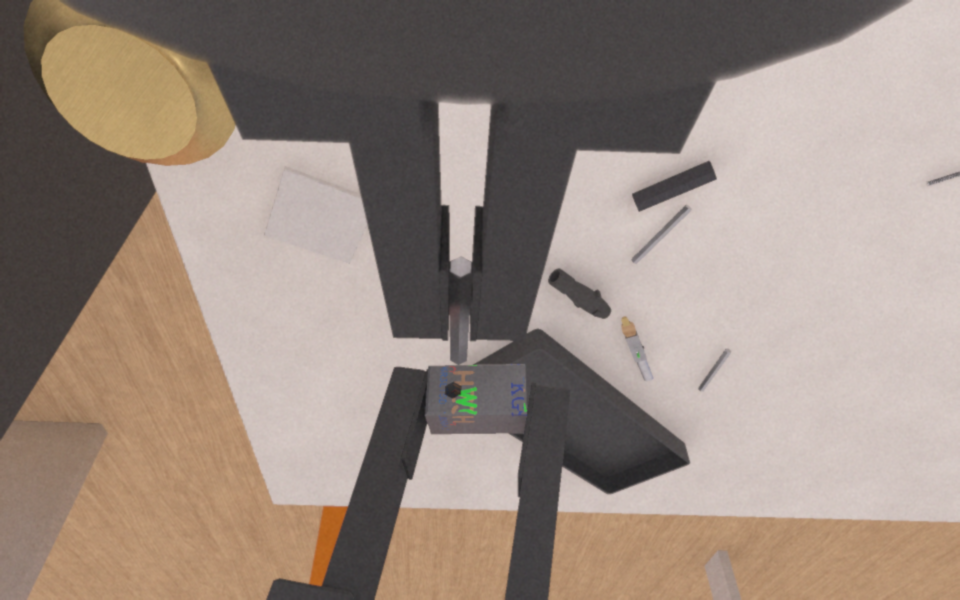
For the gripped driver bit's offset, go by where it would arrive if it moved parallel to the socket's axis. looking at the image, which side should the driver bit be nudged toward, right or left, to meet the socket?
left
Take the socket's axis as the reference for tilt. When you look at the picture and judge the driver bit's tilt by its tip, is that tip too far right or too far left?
The tip is too far left.
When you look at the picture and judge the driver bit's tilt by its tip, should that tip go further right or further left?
The tip should go further right.
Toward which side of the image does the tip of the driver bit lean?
Left
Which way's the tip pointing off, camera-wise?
Away from the camera.
